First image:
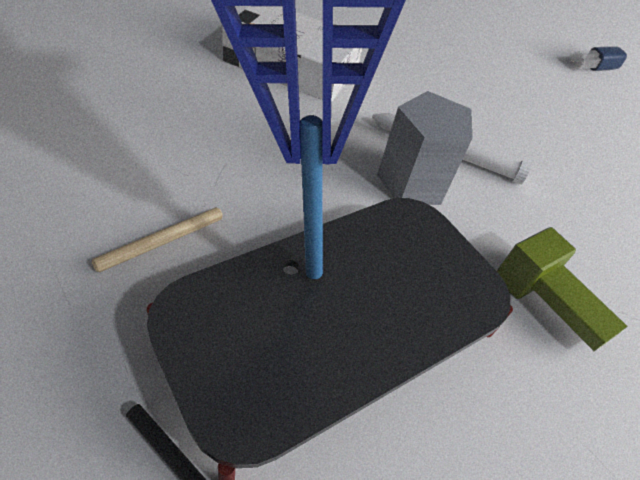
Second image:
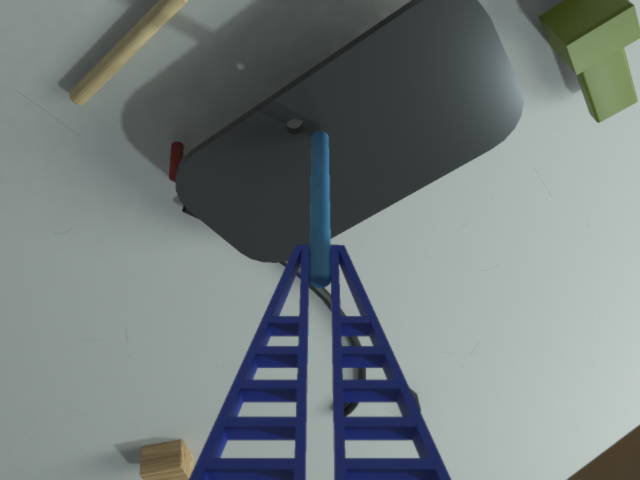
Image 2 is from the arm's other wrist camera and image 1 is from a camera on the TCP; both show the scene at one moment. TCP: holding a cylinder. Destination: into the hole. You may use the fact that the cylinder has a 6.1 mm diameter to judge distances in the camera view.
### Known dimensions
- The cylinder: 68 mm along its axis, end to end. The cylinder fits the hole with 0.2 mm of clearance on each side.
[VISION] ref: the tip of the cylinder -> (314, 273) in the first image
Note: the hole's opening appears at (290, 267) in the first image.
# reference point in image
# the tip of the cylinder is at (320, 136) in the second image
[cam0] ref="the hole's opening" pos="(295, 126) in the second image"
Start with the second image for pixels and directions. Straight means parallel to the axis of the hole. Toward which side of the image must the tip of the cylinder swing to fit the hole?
Left
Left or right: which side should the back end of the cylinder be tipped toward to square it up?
Right
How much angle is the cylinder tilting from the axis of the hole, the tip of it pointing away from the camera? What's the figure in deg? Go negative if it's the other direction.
1
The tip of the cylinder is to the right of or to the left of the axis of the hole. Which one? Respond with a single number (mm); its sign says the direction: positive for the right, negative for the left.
7.9
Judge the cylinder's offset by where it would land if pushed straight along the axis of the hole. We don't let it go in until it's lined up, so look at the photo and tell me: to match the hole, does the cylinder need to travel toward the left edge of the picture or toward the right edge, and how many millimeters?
Toward the left edge, 7.9 mm
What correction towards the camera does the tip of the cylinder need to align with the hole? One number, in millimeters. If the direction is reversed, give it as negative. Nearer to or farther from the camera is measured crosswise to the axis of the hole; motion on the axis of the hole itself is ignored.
4.8
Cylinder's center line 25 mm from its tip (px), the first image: (313, 228)
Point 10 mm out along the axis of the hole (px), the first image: (293, 250)
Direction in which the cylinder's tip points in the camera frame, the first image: [0.00, 0.64, 0.77]
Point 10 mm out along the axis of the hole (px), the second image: (298, 143)
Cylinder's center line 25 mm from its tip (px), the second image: (320, 181)
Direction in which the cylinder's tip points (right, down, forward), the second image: [0.00, -0.71, 0.70]
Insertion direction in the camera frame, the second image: [-0.14, -0.71, 0.69]
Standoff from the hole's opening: 2.4 mm
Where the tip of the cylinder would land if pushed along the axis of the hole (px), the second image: (319, 133)
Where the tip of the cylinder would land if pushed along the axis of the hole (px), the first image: (313, 277)
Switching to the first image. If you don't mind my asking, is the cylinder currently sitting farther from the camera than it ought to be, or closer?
closer
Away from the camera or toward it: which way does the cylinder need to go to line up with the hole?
away
